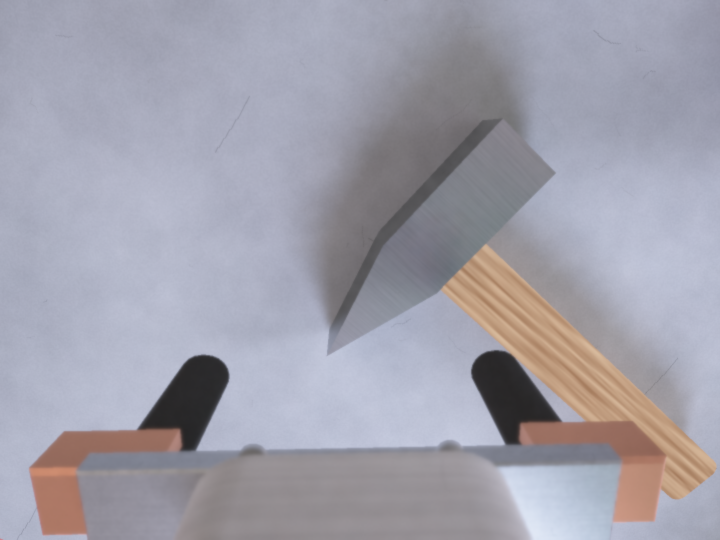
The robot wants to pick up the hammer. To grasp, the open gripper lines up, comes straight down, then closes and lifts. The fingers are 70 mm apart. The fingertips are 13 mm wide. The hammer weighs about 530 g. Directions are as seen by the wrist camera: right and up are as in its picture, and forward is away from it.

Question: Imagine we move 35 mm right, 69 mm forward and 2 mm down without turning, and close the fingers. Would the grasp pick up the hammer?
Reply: No.

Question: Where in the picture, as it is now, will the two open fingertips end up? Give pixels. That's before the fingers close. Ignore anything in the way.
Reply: [353, 346] and [517, 344]
